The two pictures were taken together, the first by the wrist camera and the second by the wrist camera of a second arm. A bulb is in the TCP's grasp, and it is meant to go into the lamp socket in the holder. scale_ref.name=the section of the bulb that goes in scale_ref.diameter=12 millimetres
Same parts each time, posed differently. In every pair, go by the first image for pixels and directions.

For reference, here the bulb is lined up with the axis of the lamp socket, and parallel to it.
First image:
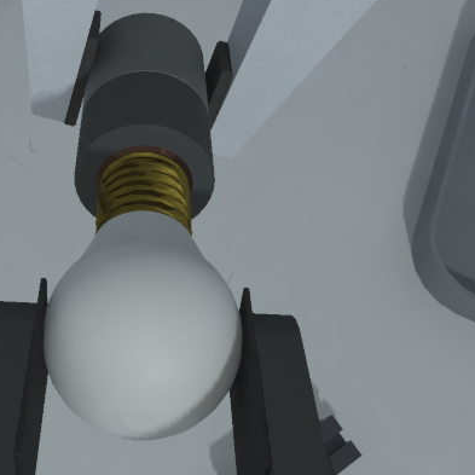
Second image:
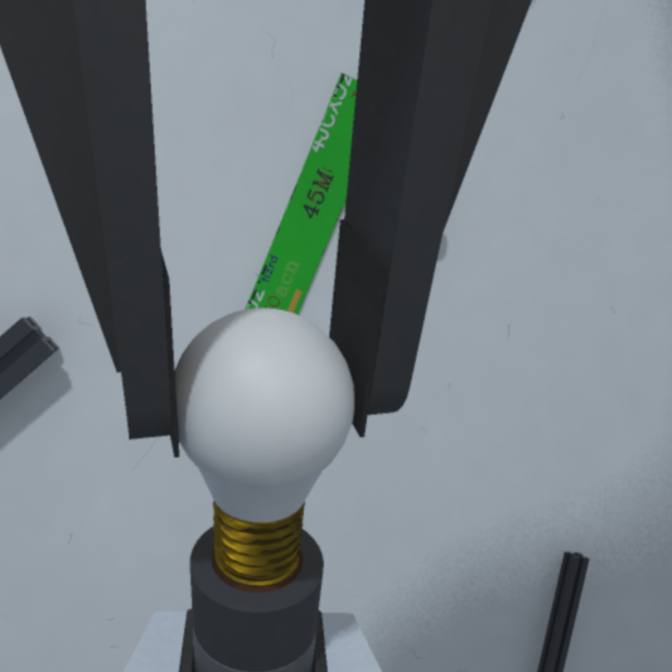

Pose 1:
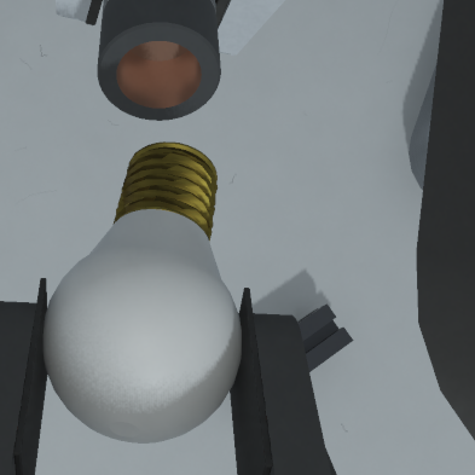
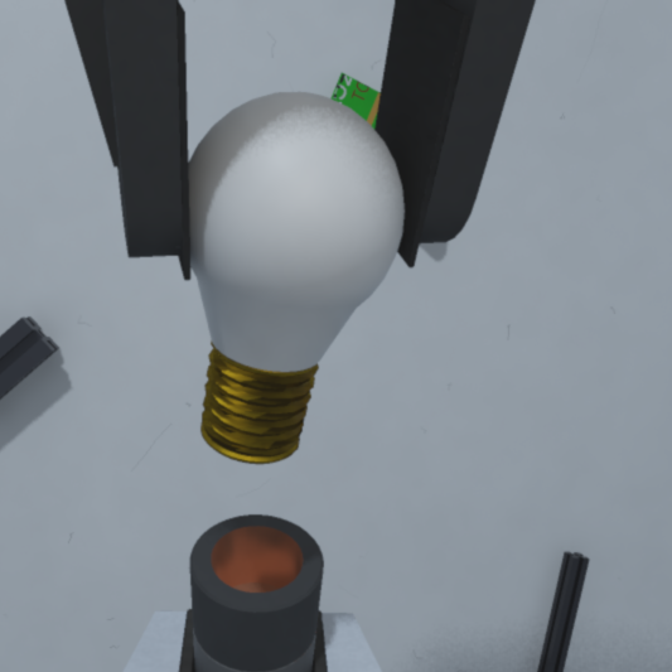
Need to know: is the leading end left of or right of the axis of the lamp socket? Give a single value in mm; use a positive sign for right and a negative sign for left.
1.9
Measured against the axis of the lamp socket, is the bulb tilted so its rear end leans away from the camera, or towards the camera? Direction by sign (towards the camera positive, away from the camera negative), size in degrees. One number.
1

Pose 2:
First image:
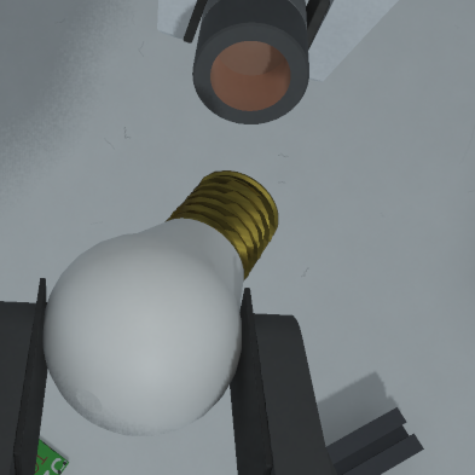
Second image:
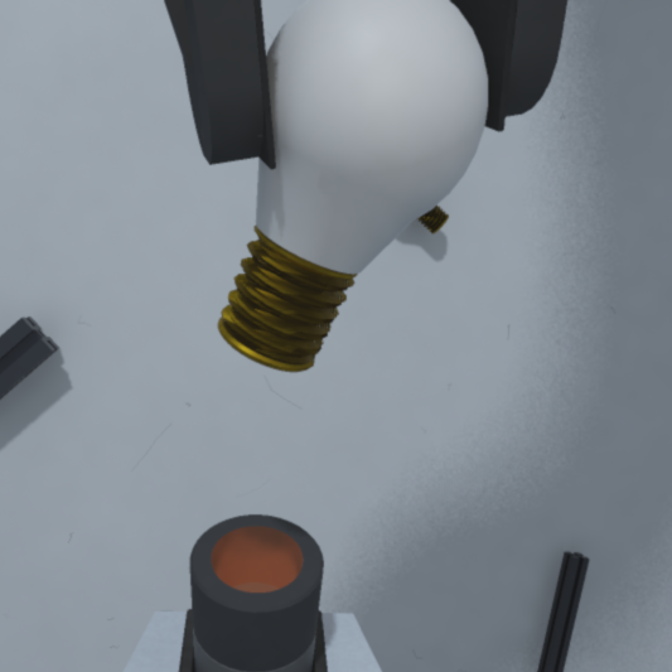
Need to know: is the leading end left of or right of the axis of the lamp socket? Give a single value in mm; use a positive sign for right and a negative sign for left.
-0.6
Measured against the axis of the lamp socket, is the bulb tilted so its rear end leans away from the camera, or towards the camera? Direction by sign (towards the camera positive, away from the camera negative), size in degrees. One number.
2

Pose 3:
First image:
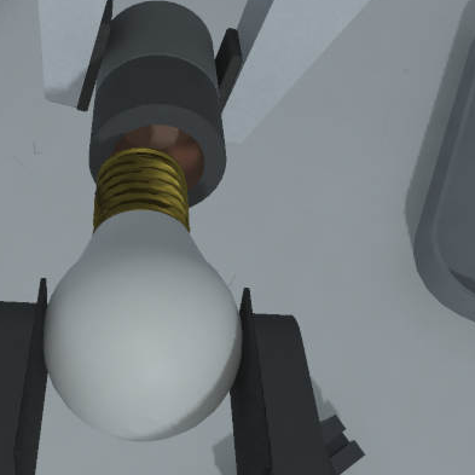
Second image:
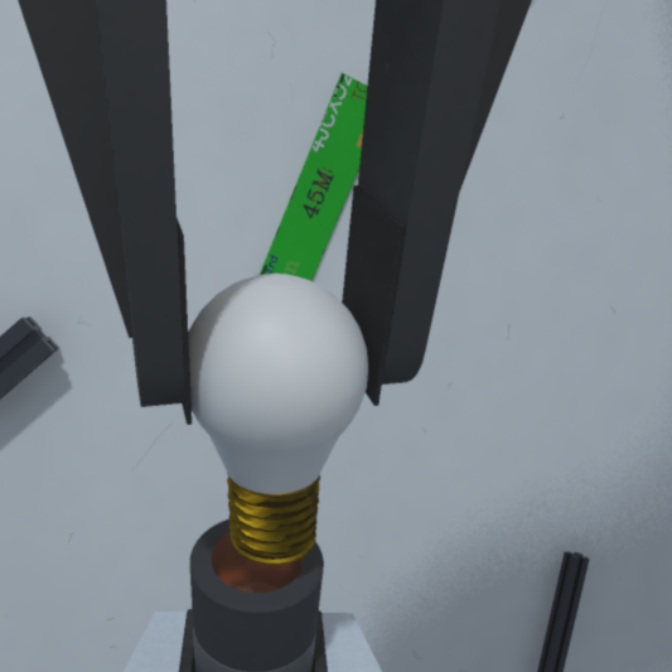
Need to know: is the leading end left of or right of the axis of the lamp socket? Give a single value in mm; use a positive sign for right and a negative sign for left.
-2.1
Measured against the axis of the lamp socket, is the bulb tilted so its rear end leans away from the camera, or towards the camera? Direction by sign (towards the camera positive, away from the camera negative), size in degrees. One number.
-3
